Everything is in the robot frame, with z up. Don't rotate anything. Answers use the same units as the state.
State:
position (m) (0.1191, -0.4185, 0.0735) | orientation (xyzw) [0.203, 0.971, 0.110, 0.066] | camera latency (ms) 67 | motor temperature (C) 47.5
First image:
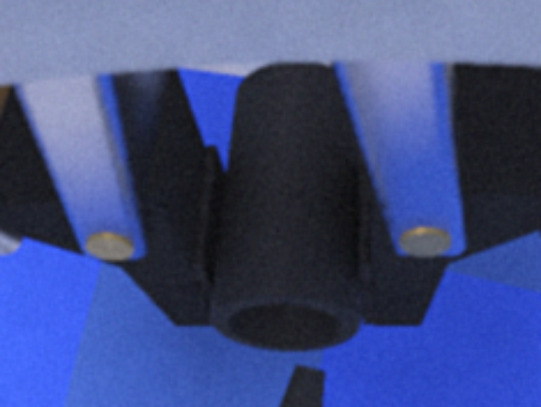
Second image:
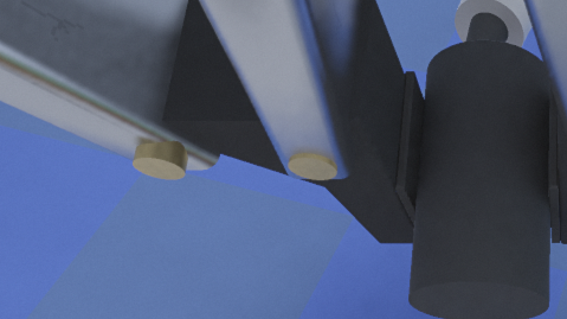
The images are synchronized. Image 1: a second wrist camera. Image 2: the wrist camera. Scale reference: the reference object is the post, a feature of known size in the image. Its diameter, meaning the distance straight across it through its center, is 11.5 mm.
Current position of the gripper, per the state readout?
(0.1191, -0.4185, 0.0735)

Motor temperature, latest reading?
47.5 C
